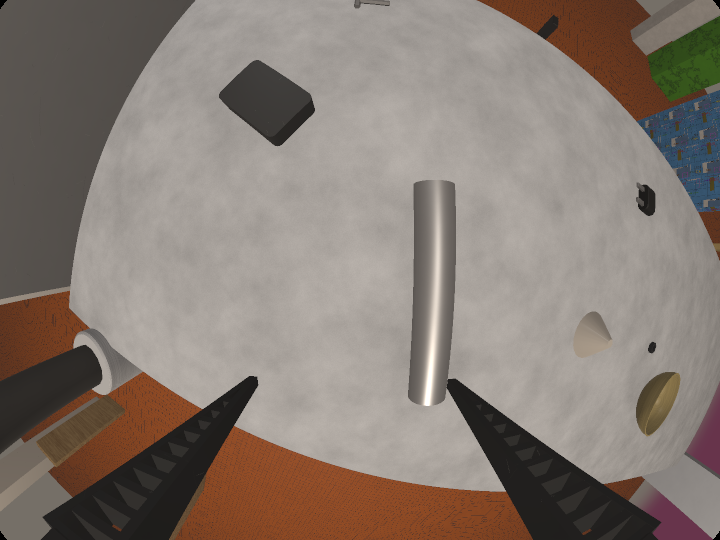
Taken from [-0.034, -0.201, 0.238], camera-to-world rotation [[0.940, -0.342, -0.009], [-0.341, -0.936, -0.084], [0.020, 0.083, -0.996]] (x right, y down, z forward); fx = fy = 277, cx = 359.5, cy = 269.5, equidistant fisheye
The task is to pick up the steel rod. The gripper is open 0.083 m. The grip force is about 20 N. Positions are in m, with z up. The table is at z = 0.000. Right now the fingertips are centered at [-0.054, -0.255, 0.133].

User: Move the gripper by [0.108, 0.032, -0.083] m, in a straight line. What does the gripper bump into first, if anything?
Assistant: Nothing

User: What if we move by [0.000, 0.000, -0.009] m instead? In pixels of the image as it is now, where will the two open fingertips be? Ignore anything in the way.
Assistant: [263, 372] and [441, 374]

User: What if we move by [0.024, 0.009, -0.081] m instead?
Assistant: [320, 306] and [438, 307]

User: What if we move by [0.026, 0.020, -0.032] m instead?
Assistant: [305, 306] and [462, 306]

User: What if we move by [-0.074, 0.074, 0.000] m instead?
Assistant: [101, 277] and [224, 283]
